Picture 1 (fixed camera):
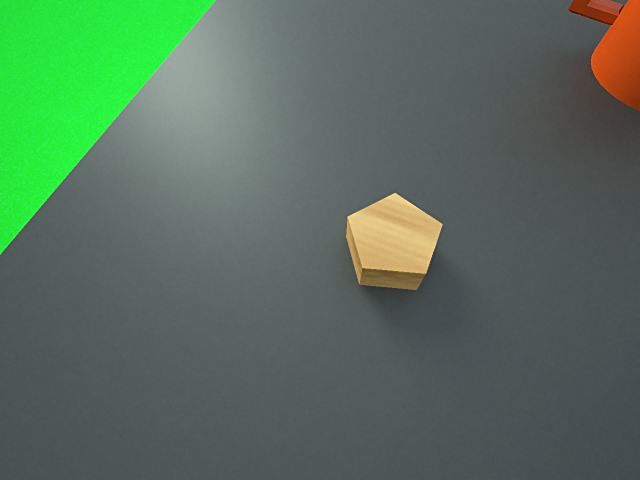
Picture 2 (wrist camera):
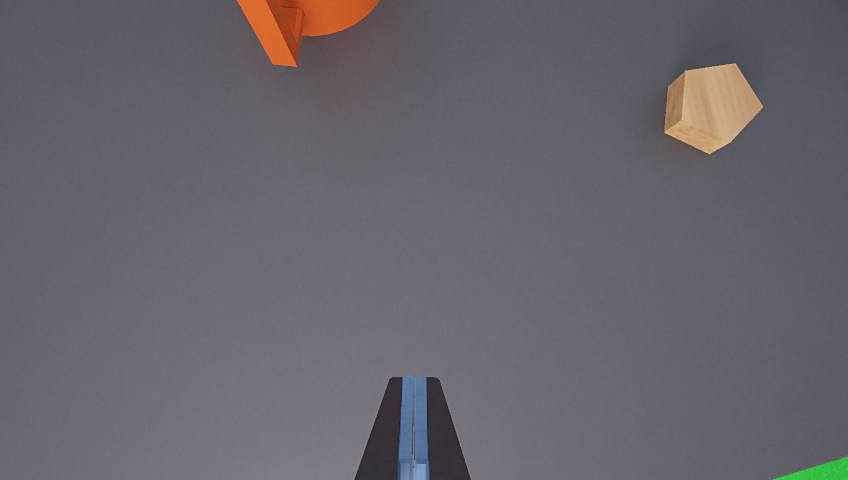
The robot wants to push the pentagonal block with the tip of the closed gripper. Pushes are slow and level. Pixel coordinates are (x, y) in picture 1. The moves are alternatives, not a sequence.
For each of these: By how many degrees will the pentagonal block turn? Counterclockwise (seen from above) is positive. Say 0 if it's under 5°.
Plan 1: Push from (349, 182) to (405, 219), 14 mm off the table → -22
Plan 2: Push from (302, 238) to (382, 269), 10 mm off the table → 30
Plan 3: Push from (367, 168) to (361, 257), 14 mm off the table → 44
